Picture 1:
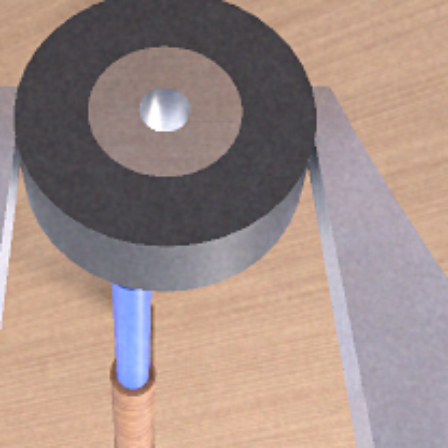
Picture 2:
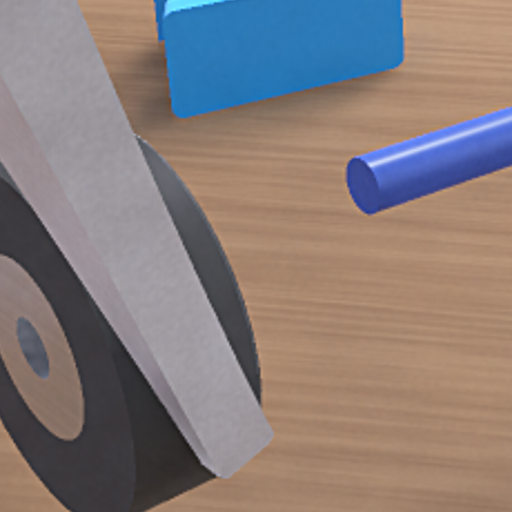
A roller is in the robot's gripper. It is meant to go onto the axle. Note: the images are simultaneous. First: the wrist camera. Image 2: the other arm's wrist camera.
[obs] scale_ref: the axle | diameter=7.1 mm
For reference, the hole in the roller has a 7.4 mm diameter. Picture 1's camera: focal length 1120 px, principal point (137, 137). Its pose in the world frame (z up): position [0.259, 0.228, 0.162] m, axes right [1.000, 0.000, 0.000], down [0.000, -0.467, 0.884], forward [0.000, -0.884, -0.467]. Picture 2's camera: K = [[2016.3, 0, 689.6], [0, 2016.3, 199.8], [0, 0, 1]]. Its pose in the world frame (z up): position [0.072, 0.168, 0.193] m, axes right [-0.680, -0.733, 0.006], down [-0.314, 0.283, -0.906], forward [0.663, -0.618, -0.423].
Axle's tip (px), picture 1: (131, 270)
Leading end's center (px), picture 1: (163, 164)
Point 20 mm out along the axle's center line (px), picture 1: (130, 224)
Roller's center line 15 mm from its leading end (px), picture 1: (164, 112)
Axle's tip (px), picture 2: (362, 186)
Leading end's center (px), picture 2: (161, 295)
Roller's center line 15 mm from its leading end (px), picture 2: (40, 344)
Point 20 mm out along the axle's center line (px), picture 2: (215, 235)
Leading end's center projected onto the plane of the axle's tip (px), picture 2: (343, 232)
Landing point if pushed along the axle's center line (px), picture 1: (160, 228)
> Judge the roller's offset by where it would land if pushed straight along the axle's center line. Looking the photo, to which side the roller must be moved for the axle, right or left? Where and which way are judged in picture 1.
Left
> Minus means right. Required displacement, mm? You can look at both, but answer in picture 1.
5 mm
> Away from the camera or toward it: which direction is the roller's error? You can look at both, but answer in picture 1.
Away from the camera.
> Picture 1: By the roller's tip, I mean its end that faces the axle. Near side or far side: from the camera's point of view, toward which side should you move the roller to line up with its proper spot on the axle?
Near side
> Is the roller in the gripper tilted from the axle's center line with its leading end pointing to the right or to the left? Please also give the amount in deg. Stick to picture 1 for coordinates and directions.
0°
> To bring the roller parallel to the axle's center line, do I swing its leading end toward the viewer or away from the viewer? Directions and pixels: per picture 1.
Away
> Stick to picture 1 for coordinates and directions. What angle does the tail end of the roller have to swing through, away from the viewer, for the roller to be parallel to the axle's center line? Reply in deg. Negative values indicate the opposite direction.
-3
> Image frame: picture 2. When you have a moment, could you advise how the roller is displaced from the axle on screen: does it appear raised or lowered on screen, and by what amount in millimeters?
Lowered, 4 mm
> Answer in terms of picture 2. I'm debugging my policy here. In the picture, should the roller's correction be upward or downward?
Upward
